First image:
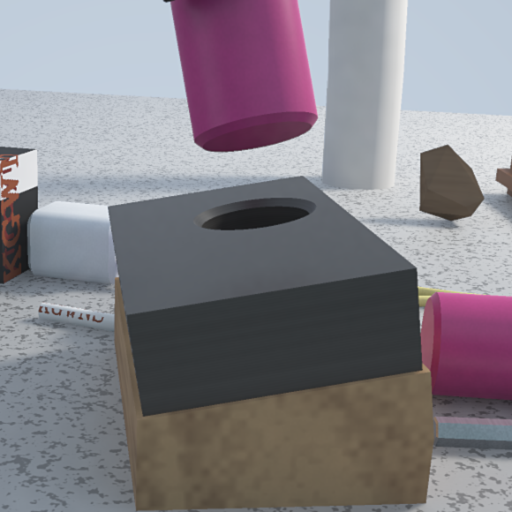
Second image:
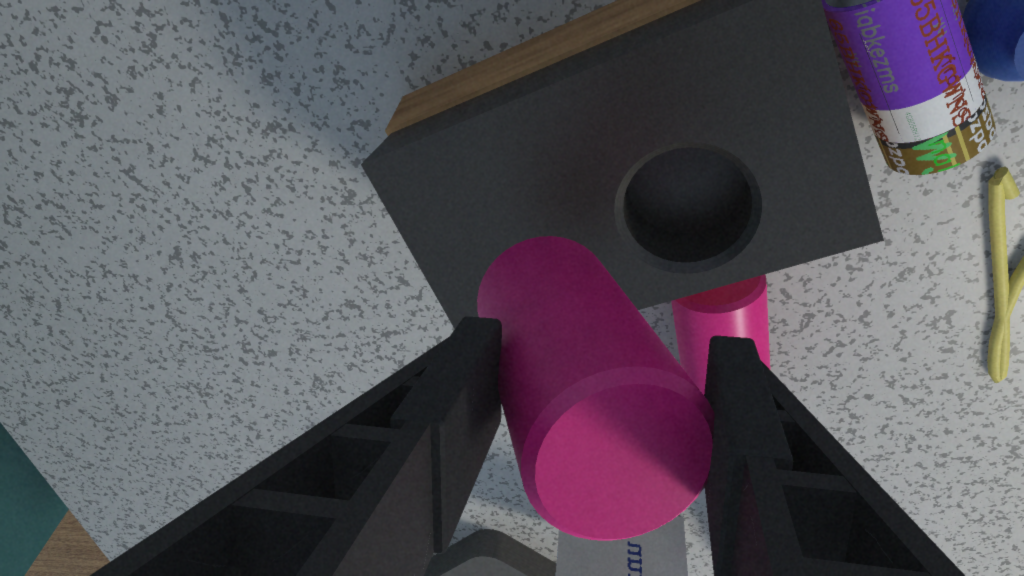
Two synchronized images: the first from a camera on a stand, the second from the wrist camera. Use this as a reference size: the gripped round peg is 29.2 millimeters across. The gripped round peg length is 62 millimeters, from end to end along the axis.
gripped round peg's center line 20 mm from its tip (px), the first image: (242, 53)
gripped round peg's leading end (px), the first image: (256, 137)
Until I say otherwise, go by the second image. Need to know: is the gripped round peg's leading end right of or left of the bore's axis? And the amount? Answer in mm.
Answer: left, 29.1 mm
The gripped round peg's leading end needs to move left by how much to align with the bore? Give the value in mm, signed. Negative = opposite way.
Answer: -29.1
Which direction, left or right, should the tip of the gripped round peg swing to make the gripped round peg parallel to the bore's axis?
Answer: right
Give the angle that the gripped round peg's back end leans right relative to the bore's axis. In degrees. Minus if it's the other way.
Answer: 18.5
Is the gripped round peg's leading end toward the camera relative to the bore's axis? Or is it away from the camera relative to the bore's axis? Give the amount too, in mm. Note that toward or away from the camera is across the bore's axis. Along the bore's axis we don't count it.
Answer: away, 12.8 mm
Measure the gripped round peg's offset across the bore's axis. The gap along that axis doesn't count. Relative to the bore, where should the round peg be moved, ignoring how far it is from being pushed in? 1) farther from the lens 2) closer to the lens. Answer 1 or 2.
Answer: 2
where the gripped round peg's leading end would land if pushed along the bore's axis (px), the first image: (268, 242)
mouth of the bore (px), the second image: (686, 211)
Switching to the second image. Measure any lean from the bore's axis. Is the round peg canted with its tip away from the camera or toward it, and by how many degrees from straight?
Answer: Tip away from the camera, 10.7°
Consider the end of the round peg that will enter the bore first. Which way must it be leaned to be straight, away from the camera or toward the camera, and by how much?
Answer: Toward the camera, 10.7°
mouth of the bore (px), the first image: (254, 213)
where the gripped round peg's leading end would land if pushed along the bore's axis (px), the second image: (558, 244)
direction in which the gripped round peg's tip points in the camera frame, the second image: [-0.15, -0.36, 0.92]
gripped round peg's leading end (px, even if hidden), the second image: (542, 297)
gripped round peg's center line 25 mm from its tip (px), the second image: (568, 348)
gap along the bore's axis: 25.5 mm
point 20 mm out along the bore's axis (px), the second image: (688, 251)
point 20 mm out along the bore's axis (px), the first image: (246, 139)
